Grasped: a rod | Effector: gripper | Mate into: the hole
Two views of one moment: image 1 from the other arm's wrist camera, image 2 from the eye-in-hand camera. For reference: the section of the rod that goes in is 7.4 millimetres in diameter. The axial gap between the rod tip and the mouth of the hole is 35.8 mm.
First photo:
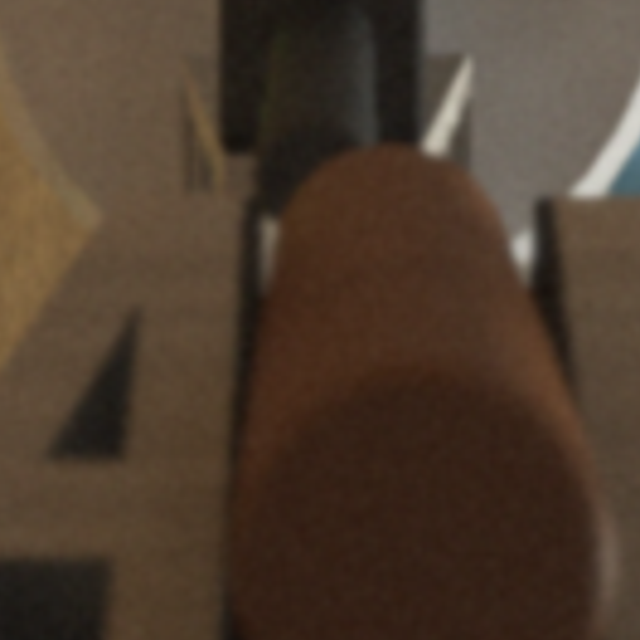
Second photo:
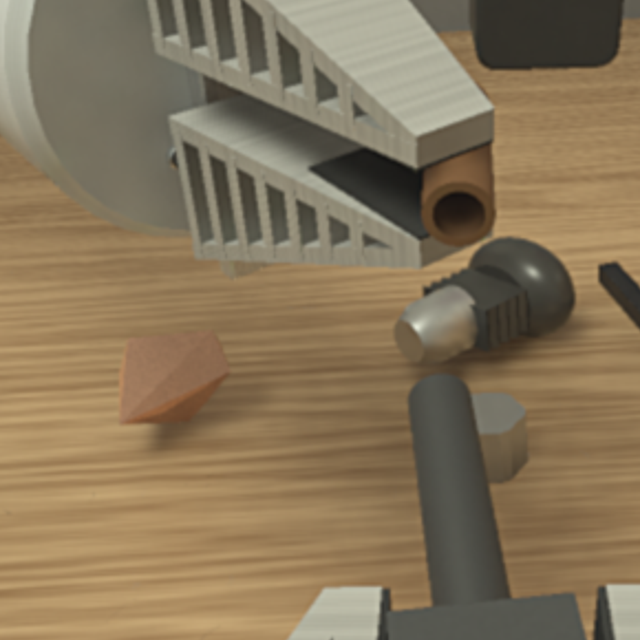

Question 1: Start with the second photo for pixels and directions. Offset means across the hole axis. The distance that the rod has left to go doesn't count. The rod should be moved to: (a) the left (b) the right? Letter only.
b

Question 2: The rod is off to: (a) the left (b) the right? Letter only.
a

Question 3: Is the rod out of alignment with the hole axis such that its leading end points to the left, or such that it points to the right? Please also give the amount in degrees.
Left, 7°

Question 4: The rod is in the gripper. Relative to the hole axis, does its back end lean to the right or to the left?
Right

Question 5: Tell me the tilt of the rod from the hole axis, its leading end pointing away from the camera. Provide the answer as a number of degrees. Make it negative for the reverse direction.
1

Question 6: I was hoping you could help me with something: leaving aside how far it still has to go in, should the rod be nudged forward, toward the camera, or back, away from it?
forward

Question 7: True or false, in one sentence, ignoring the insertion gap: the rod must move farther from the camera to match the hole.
False, it must not move farther from the camera.

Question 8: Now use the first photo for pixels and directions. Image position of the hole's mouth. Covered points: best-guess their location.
(391, 267)

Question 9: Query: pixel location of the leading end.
(314, 179)

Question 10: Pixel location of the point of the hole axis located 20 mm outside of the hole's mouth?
(382, 186)

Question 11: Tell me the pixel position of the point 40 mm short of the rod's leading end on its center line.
(323, 28)

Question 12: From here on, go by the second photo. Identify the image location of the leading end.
(438, 396)

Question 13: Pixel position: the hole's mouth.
(459, 214)

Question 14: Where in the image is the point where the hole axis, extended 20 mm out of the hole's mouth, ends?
(459, 293)

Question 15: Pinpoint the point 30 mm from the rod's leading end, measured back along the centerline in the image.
(471, 601)

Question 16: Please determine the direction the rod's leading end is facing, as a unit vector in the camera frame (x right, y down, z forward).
[-0.13, -0.58, 0.81]

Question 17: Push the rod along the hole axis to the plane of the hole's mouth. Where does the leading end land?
(442, 238)

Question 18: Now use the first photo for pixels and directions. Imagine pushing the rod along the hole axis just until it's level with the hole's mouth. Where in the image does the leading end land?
(305, 322)
